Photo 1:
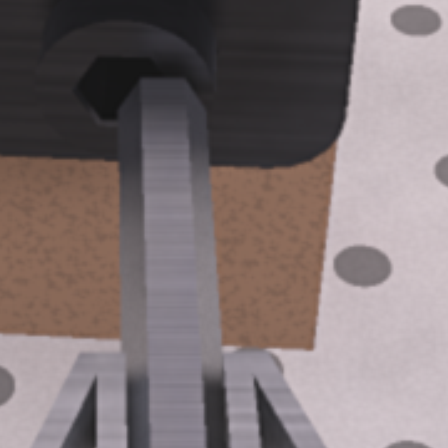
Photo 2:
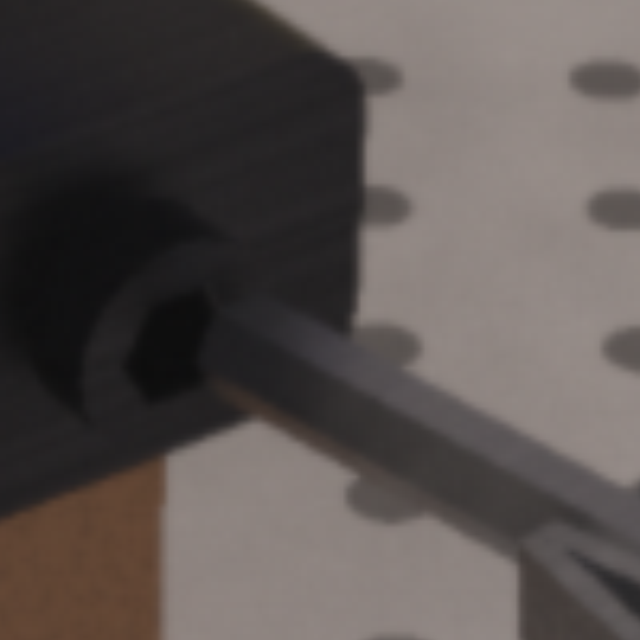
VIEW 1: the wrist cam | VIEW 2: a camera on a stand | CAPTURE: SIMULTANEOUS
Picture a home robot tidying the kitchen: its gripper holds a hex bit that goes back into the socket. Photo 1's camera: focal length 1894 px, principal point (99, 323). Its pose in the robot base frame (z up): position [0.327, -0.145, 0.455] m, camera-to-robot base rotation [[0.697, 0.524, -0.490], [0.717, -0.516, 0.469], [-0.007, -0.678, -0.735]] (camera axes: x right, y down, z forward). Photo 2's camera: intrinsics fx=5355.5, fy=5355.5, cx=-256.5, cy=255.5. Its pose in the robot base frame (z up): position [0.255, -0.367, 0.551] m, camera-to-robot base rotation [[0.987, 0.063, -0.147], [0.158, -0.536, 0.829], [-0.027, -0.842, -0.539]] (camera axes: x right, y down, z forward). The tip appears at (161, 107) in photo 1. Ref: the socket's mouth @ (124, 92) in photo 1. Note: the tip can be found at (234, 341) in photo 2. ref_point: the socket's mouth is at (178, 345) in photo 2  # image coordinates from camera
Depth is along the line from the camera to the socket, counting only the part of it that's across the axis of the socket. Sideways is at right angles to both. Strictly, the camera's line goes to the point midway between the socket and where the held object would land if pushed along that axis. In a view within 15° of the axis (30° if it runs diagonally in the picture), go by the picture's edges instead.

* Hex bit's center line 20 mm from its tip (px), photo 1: (167, 245)
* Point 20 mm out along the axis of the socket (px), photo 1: (108, 241)
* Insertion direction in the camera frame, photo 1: [0.08, -0.73, 0.68]
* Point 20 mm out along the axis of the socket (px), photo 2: (350, 478)
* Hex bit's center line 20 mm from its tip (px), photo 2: (426, 447)
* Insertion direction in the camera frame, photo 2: [-0.53, -0.44, 0.72]
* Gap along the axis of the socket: 1.8 mm
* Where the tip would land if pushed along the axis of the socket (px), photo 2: (219, 330)
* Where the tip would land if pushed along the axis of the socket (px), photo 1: (162, 94)
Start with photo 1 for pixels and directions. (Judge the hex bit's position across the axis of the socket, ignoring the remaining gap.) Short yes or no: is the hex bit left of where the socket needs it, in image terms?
No
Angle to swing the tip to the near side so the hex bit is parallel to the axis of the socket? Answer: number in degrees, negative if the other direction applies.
5
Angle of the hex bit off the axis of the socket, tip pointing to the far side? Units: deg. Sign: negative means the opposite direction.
5
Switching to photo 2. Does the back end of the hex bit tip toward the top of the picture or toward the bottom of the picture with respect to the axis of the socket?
Up
